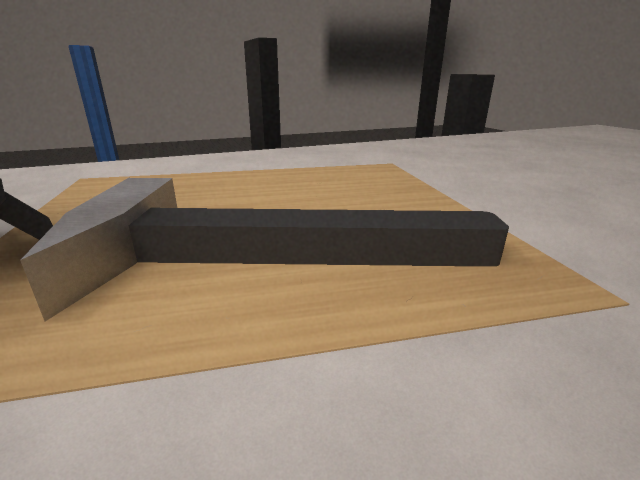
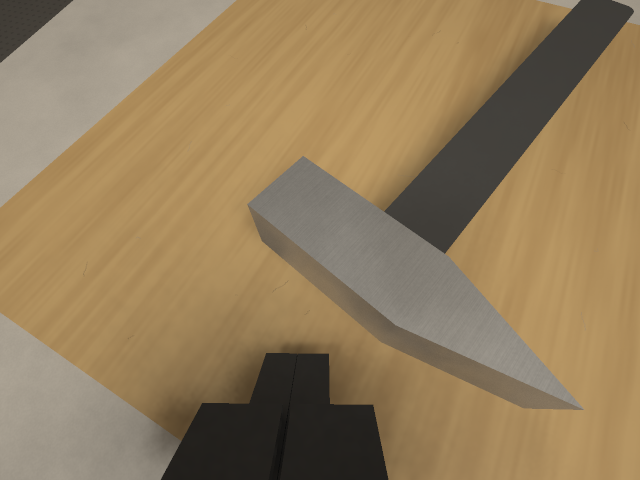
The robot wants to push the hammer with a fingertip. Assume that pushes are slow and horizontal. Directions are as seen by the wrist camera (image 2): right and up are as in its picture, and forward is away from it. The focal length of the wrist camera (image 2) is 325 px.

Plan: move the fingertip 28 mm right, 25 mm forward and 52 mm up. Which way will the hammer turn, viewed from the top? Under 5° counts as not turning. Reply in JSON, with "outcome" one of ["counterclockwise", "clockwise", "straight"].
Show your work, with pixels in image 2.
The push goes from (297, 365) to (366, 222).
In image 2, it goes mostly up.
The center of mass is at (389, 249).
The push's line passes left of the center of mass.
Pushing up, left of the center of mass, turns it clockwise.
Answer: {"outcome": "clockwise"}

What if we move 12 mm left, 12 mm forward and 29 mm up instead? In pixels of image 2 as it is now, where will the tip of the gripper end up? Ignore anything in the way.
(269, 279)

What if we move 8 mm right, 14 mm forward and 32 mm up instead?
(321, 271)
